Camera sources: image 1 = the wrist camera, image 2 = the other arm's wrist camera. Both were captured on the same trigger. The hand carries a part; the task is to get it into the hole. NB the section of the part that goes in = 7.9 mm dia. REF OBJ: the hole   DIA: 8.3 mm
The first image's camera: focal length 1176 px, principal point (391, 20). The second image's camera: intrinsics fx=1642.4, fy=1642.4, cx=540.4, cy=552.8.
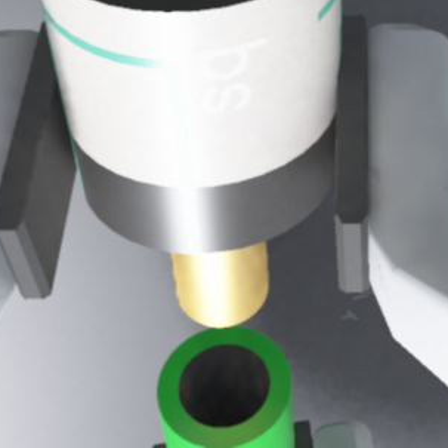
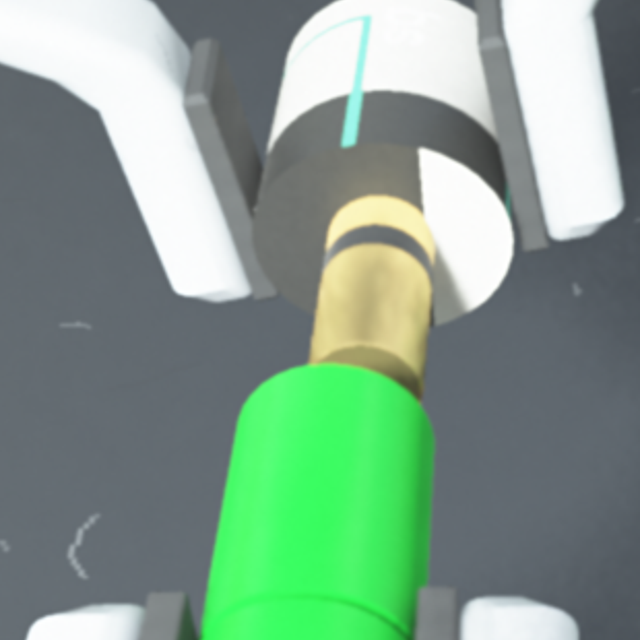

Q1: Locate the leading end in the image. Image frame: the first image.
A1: (223, 288)
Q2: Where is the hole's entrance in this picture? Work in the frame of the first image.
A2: (224, 384)
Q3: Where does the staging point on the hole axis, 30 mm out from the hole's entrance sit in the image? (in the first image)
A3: (197, 175)
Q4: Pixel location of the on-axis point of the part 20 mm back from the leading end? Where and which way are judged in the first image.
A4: (208, 139)
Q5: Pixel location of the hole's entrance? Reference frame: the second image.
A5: (336, 442)
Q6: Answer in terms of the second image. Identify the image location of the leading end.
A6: (364, 389)
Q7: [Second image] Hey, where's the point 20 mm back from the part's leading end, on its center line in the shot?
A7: (384, 222)
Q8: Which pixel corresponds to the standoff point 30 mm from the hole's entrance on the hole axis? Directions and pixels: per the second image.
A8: (366, 180)
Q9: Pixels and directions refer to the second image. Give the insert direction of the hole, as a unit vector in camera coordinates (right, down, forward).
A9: [0.01, 0.70, -0.72]
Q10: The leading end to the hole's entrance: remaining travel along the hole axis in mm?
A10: 9.7 mm
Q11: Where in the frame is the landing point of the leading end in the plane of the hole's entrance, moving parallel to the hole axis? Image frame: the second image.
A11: (355, 486)
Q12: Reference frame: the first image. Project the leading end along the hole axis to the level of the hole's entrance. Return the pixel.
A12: (229, 347)
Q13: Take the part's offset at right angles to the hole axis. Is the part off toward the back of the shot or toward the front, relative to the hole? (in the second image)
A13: Toward the back
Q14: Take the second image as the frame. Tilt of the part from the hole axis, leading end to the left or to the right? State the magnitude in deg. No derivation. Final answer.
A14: 0.6° left
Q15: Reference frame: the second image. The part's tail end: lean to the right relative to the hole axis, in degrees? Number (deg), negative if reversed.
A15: 0.6
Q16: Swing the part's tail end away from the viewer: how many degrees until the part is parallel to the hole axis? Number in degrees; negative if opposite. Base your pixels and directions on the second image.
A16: 0.5
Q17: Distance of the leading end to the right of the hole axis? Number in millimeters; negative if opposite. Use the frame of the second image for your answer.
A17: 1.4
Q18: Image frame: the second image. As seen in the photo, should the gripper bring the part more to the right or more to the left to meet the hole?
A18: It should bring it more to the left.
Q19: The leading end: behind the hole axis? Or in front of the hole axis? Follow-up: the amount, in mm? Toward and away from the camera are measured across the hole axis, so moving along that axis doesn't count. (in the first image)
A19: 3.6 mm behind
